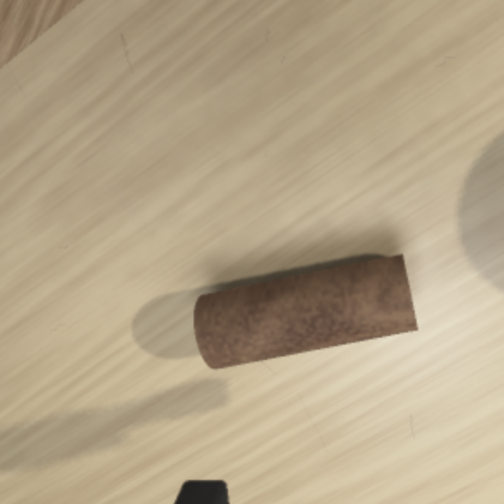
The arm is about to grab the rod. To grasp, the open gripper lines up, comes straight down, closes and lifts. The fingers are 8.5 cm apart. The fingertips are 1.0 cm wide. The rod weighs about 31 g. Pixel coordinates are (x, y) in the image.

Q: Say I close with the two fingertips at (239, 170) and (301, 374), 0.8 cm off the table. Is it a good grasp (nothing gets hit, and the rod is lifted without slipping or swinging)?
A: Yes
